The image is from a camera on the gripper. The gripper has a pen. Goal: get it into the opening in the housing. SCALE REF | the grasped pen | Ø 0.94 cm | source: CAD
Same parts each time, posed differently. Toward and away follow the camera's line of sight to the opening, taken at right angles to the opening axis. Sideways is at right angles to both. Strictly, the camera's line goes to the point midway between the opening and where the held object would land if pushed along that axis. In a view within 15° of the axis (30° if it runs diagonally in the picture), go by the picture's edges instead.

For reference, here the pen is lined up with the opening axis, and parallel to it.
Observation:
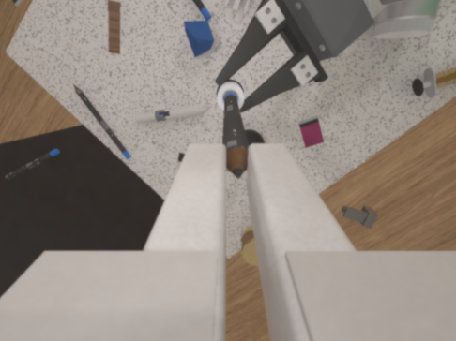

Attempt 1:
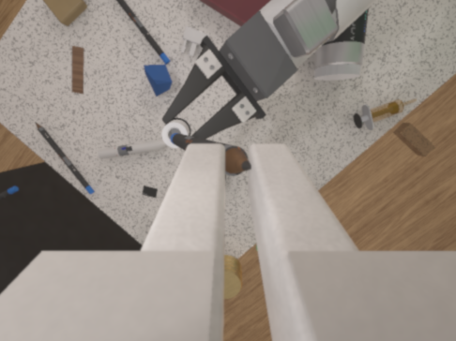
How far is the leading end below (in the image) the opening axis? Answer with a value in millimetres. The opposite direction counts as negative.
1.0
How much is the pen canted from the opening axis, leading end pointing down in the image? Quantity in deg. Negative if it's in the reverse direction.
6
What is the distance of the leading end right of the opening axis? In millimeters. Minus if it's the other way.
2.2
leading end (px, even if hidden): x=175, y=138

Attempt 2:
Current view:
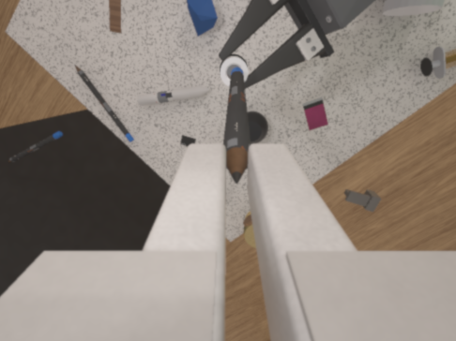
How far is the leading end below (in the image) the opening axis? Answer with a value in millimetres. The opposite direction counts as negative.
0.0
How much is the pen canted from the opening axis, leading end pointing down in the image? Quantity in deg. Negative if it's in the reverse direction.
-5
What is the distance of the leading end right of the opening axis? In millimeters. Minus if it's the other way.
2.2
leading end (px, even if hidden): x=237, y=73

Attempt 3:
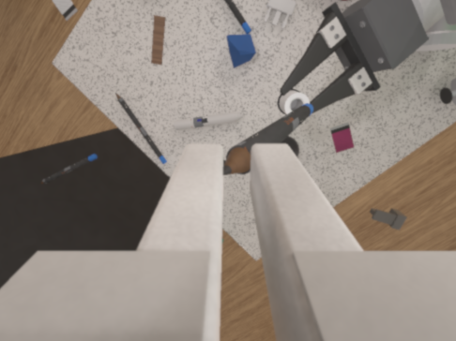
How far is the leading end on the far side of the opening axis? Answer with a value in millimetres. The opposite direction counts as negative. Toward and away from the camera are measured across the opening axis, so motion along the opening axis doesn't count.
-1.4
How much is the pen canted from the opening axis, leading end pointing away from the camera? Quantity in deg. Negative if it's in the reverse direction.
23
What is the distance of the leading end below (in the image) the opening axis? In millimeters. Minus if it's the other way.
-1.0
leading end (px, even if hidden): x=307, y=109

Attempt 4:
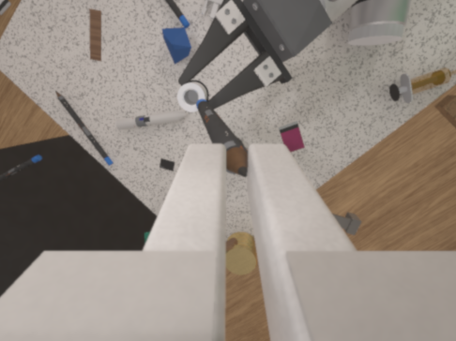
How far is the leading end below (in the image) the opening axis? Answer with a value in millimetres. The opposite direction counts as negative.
5.2
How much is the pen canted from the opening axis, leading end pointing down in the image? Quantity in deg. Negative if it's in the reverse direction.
-1
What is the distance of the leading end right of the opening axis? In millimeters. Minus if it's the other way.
8.5
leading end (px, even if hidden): x=202, y=104

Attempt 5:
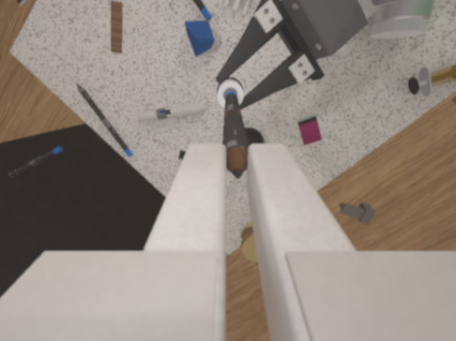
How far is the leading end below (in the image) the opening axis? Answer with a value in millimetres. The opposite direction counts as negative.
0.2
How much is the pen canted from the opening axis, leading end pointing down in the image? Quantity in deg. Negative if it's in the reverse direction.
0
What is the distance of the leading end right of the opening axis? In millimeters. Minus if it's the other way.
0.6
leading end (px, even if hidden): x=231, y=97

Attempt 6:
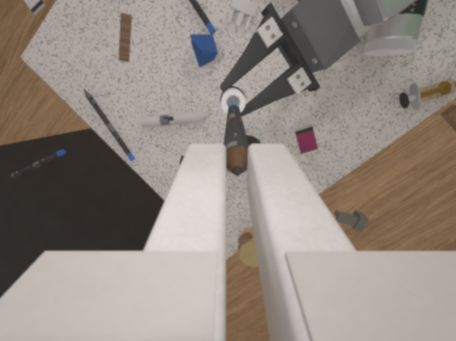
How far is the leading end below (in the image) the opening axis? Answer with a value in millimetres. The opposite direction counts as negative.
2.5
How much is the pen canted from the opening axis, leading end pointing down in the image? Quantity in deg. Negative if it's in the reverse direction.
1
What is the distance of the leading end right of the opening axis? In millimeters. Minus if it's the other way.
-0.2
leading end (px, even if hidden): x=233, y=109

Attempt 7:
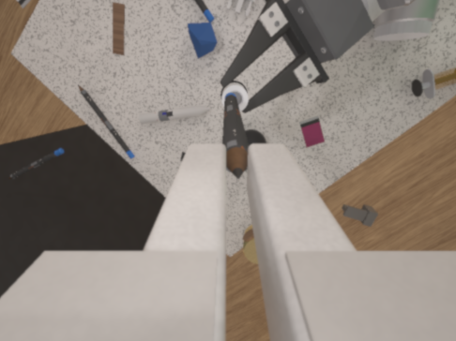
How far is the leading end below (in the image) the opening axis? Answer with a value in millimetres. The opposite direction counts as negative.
-1.5
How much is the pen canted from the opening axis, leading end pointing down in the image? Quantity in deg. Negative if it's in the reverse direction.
0
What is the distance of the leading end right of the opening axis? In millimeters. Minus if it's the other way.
-3.7
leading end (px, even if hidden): x=230, y=98
